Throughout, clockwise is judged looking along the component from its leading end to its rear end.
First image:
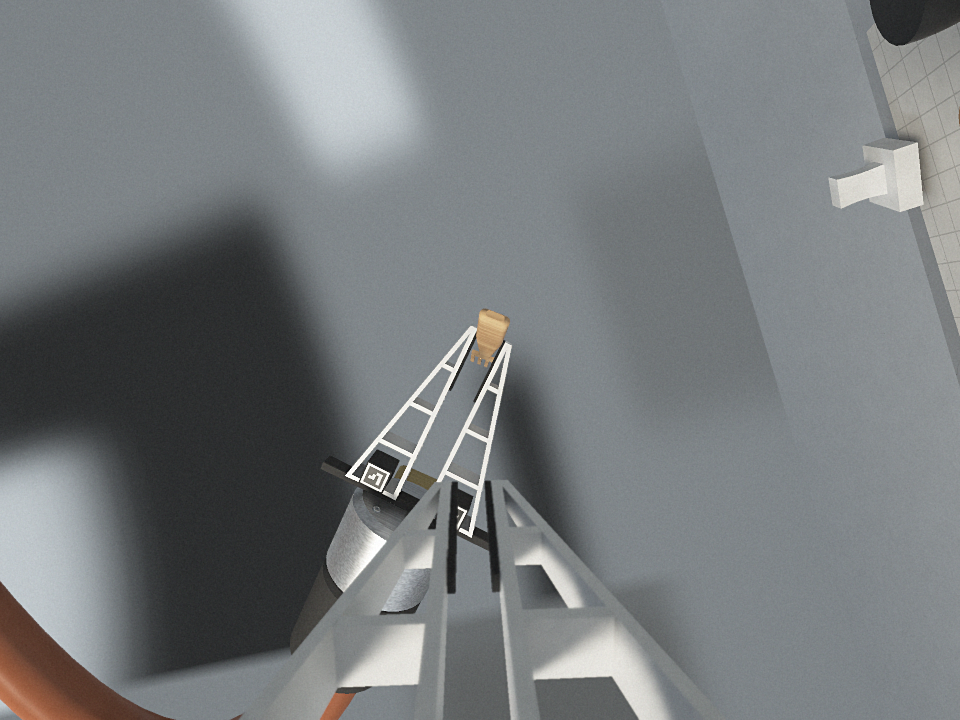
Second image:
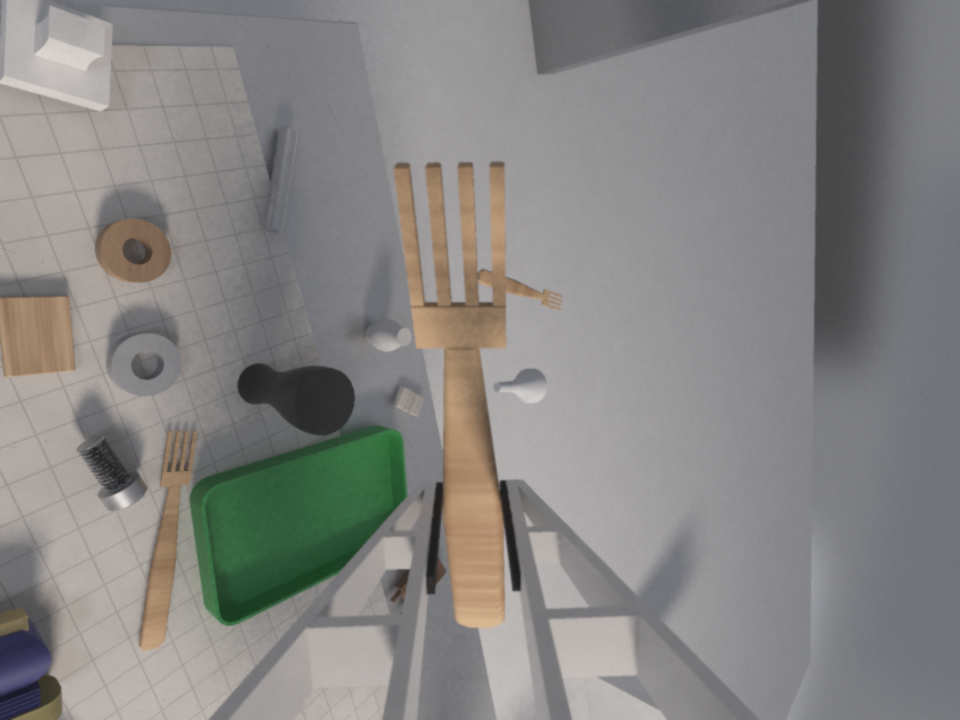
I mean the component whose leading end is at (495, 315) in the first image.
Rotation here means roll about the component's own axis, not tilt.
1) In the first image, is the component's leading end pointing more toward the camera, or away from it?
Toward
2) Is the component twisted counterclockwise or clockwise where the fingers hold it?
Counterclockwise
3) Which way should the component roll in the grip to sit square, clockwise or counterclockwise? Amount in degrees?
Clockwise, 5°
